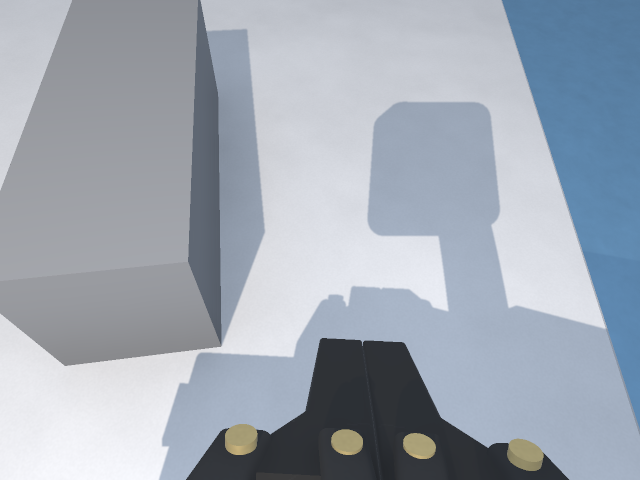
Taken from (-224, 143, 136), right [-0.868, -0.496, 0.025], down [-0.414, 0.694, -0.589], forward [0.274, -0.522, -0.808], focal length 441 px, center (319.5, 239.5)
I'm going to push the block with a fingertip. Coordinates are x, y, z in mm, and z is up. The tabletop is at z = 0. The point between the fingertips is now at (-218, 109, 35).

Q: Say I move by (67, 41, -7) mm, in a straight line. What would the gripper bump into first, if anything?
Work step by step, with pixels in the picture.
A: Path of the gripper's tip: (359, 383) to (24, 401)
Height above the table: 35 mm to 28 mm
Nothing is in the way.
Answer: Nothing

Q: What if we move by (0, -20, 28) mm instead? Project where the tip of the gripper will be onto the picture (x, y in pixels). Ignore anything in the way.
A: (417, 251)

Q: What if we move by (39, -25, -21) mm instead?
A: (279, 278)
